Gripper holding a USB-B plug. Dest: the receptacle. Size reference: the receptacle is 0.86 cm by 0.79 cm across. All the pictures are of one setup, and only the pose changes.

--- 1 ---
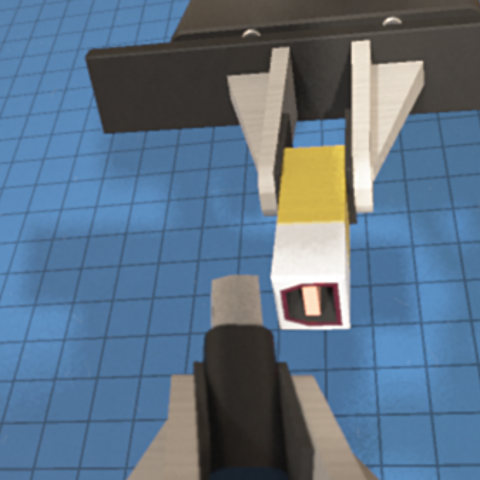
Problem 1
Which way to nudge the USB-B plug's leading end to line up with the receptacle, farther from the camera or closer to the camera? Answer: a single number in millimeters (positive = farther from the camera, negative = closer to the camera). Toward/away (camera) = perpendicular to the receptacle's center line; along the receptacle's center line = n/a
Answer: +3.2
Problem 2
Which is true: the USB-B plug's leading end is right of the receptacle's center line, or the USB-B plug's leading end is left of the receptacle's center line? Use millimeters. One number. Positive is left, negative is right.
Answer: +12.7

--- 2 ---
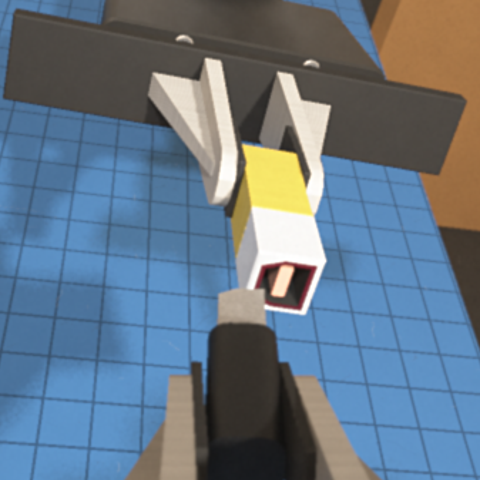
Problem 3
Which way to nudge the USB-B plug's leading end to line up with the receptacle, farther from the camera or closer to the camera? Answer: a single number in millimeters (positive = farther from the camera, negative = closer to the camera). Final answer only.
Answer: +1.9
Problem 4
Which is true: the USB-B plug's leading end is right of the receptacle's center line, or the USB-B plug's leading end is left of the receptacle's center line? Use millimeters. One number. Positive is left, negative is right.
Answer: +7.7

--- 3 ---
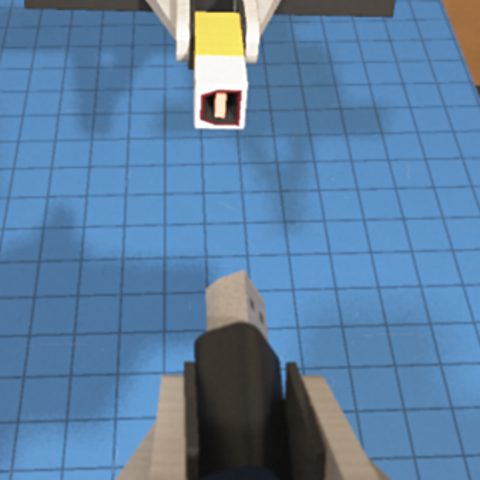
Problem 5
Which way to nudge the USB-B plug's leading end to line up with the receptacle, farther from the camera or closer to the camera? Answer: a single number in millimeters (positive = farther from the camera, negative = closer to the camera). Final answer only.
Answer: +9.1

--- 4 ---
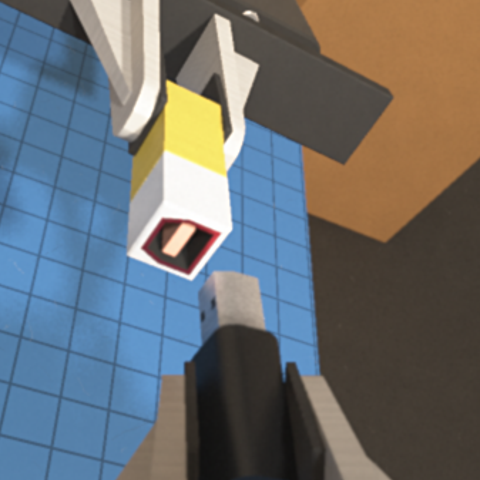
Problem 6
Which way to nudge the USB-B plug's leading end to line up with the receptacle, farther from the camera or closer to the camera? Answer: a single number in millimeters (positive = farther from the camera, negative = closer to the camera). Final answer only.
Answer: -8.9
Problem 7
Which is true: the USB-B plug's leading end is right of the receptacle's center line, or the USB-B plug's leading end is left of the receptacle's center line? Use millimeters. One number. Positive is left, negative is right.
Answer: -7.1

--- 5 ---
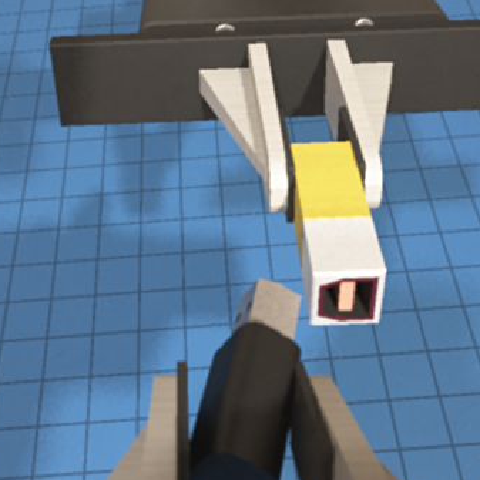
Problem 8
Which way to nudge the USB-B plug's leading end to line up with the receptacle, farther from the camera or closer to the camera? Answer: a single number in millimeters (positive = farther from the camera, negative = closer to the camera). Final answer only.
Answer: +4.3
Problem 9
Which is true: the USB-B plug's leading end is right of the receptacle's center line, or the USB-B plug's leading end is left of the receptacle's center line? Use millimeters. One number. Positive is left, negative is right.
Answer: +12.5

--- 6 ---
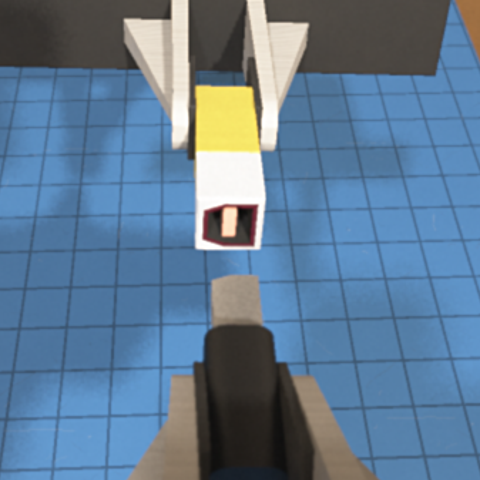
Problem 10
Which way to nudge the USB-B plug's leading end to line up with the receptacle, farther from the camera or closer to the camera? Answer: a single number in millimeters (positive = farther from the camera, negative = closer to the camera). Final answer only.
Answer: 0.0
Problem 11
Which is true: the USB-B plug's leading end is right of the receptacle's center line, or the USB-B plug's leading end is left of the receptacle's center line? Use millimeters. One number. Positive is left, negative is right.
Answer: 0.0

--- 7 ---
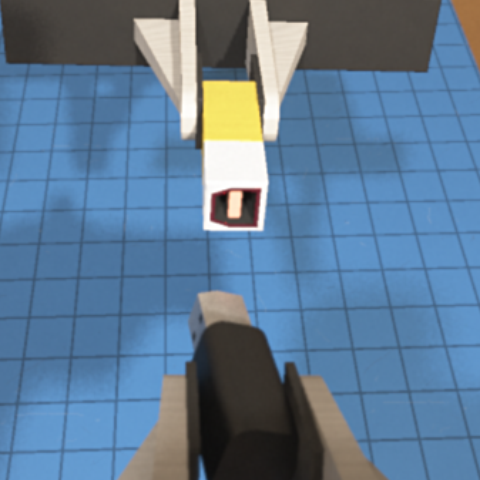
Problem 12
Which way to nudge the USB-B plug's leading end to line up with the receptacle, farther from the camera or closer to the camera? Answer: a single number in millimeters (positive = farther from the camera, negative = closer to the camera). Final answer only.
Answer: +1.8
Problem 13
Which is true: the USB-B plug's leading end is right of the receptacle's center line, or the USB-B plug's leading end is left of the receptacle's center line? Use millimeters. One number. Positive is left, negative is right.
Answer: +4.8
